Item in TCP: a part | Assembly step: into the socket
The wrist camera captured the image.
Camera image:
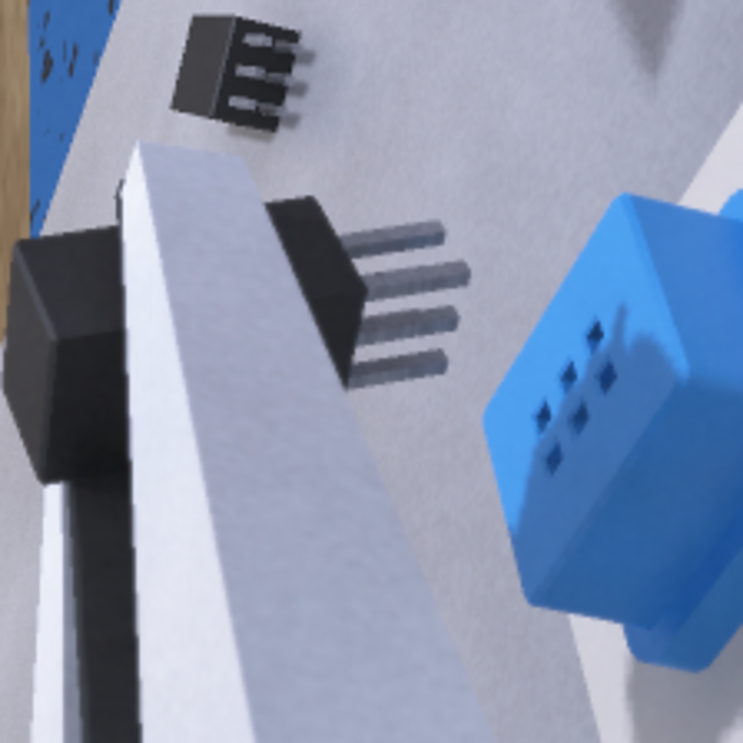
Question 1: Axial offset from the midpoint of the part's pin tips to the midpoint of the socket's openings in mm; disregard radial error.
10.7 mm

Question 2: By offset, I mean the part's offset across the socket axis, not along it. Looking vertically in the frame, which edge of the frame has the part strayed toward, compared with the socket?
The top edge

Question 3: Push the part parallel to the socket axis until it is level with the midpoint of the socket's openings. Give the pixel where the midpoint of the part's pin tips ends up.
(611, 335)

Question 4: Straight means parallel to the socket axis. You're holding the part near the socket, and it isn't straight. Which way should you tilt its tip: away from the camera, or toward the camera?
toward

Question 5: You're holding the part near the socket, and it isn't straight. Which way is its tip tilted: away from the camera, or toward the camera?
away

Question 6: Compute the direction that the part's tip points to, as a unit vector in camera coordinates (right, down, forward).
[0.97, -0.15, 0.21]

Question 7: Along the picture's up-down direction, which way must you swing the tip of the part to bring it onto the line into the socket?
Downward

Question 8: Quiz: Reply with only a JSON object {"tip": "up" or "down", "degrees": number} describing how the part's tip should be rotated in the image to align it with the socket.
{"tip": "down", "degrees": 21}

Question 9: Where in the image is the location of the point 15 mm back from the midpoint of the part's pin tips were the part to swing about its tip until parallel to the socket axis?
(197, 241)

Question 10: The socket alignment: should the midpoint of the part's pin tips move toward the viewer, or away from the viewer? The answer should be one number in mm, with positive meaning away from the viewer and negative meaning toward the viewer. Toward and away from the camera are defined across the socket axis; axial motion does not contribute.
+3.2

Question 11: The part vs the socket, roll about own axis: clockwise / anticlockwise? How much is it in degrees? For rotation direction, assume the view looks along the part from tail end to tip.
0°

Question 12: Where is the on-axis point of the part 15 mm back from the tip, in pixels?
(197, 337)

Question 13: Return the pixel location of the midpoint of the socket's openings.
(572, 397)

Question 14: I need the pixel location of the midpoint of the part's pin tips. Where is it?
(442, 297)
